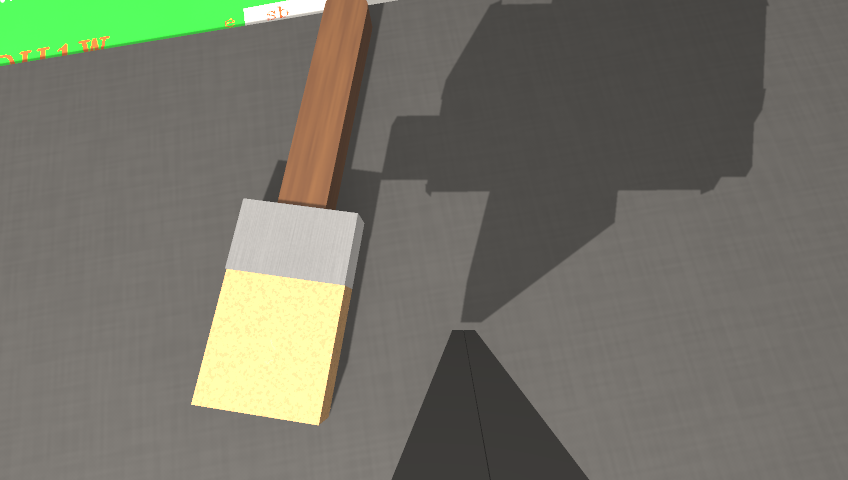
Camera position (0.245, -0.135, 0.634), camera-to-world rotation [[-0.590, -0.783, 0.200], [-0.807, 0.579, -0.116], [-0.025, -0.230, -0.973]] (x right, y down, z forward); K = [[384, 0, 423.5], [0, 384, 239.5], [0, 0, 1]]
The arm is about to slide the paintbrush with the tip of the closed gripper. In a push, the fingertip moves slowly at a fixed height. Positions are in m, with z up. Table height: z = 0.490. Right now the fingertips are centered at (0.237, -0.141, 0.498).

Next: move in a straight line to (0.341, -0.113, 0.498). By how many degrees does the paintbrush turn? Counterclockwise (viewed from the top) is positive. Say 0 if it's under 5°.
0
